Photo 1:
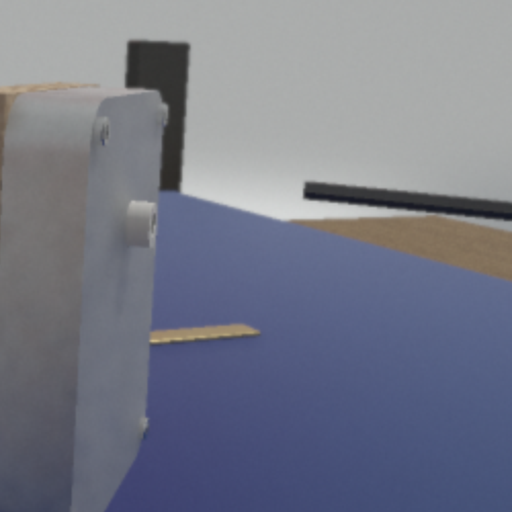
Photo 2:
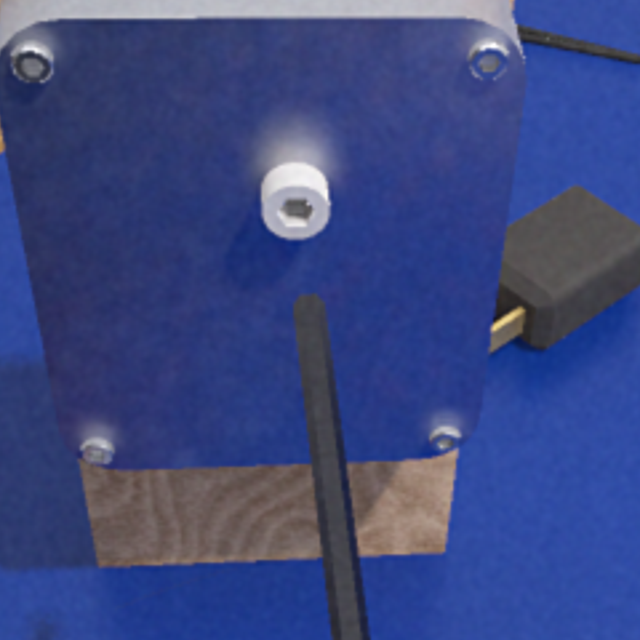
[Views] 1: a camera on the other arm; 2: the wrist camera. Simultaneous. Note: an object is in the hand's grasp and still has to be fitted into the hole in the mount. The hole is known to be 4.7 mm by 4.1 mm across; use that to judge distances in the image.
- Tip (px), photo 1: (303, 190)
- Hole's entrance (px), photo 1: (153, 225)
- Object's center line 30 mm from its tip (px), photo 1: (469, 207)
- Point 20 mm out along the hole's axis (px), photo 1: (255, 234)
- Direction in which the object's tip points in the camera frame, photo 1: [-0.97, -0.10, 0.23]
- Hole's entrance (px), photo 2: (296, 212)
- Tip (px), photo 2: (308, 303)
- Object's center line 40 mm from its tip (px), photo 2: (343, 576)
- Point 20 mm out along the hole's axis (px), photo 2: (305, 314)
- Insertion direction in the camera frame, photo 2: [-0.10, -0.80, 0.59]
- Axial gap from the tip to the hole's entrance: 28.4 mm
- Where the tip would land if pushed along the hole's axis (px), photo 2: (295, 153)
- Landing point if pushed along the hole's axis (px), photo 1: (156, 178)
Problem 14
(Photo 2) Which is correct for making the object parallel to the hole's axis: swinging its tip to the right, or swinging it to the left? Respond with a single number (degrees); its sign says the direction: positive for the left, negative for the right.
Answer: -2
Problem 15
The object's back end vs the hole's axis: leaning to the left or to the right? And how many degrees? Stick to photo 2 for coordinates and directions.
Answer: Right, 2°
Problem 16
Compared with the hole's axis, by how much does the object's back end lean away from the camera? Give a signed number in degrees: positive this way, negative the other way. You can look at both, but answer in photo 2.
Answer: 2
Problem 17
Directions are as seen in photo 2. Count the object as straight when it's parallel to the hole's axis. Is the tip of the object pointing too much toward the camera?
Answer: Yes
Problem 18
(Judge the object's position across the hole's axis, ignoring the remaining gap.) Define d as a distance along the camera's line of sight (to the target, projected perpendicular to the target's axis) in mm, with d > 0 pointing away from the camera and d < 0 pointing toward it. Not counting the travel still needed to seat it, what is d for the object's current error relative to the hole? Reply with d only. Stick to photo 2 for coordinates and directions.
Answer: -9.4
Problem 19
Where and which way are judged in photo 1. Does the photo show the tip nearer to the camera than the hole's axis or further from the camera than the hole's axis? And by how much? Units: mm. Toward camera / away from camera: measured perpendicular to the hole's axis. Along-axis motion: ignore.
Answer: Nearer, 1.4 mm
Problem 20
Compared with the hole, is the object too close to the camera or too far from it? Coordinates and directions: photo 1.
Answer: Too close
